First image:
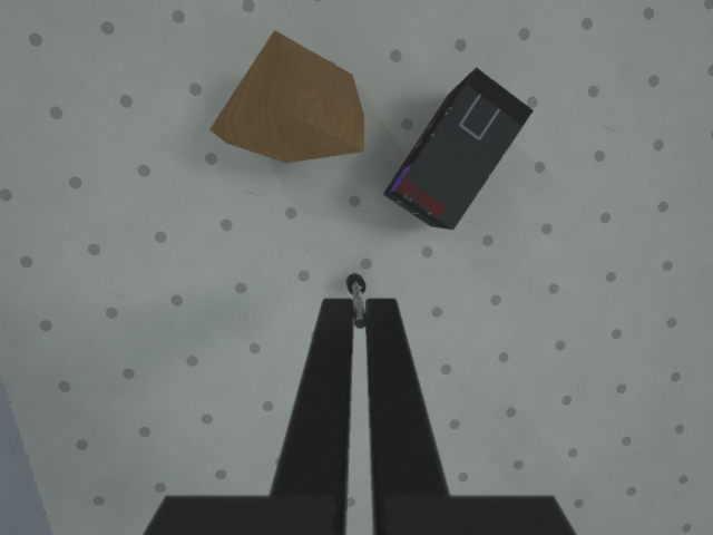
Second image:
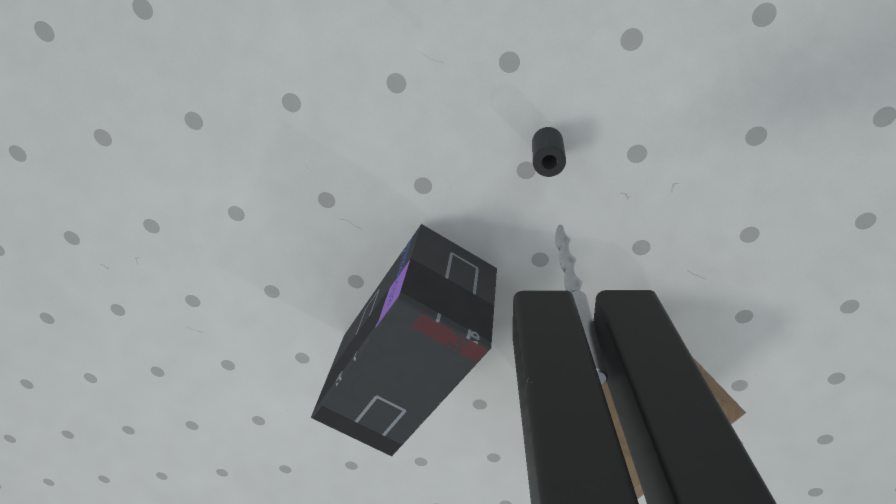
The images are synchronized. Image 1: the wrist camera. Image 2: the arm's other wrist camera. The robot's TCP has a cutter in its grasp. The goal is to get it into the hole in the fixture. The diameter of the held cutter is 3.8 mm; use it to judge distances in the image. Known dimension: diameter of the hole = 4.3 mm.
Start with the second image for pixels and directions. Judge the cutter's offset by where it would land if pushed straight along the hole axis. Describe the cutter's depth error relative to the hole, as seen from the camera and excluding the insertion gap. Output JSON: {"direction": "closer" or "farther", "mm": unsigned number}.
{"direction": "farther", "mm": 5.9}
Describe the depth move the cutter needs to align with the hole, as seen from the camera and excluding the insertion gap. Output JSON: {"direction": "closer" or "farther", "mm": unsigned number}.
{"direction": "closer", "mm": 5.9}
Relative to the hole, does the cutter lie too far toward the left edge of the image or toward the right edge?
It lies too far toward the right edge.
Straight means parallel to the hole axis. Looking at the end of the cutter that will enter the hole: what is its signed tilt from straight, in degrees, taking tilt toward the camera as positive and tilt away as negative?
-2°
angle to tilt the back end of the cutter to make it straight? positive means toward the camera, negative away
-2°
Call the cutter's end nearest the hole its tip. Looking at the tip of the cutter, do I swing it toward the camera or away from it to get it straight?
Toward
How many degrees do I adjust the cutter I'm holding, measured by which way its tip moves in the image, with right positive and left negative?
3°
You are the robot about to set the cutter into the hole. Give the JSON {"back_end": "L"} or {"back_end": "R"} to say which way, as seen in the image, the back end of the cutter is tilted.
{"back_end": "R"}
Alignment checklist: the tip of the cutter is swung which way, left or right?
left
